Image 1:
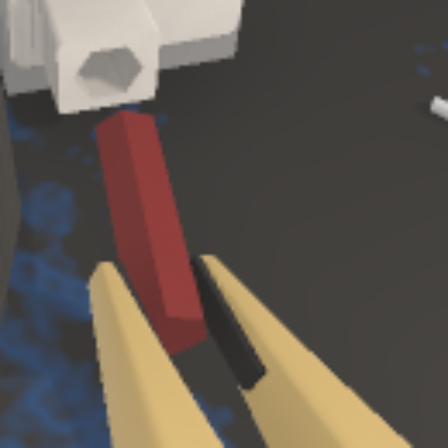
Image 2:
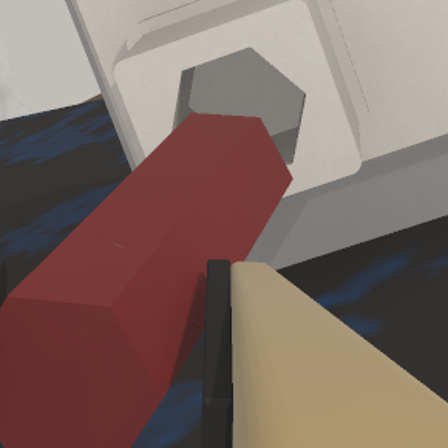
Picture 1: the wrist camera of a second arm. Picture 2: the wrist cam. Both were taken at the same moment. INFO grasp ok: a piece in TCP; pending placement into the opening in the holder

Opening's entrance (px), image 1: (108, 73)
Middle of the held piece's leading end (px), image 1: (125, 132)
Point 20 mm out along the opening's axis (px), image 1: (128, 121)
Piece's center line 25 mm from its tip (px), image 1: (140, 202)
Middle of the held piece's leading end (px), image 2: (224, 173)
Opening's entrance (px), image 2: (237, 117)
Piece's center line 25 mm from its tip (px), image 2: (176, 235)
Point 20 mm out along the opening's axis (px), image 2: (226, 150)
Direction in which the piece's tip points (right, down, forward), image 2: [0.22, -0.29, 0.93]
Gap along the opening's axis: 21 mm
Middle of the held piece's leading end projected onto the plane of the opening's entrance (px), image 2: (236, 136)
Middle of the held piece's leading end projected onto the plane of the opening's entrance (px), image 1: (104, 80)
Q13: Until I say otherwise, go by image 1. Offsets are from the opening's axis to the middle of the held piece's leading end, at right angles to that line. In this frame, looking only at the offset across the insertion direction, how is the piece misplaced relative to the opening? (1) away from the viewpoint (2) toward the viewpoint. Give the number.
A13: 1
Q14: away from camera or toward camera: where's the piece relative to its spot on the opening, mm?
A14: away from camera, 2 mm
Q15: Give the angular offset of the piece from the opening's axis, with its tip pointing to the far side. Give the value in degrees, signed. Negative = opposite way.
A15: 3
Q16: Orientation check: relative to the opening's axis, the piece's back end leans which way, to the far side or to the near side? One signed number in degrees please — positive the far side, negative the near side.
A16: -3
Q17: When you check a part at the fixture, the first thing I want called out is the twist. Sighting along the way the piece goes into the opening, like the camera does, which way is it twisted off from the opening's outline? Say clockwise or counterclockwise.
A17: clockwise
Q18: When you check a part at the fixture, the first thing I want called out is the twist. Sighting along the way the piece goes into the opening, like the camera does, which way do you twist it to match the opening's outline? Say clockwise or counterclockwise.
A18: counterclockwise
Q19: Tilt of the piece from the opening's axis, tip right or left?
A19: Right
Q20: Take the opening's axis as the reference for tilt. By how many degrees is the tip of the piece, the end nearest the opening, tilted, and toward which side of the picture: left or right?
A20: 8° to the right
